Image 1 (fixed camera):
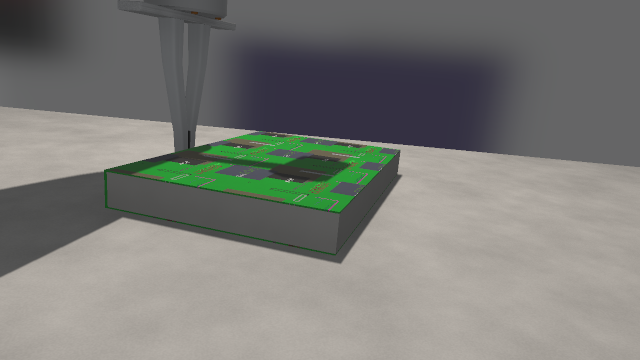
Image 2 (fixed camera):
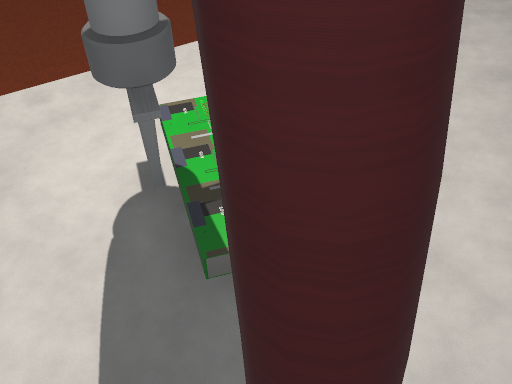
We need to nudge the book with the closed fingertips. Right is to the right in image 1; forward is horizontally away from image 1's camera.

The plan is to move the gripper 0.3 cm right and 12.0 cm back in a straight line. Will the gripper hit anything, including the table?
Yes.
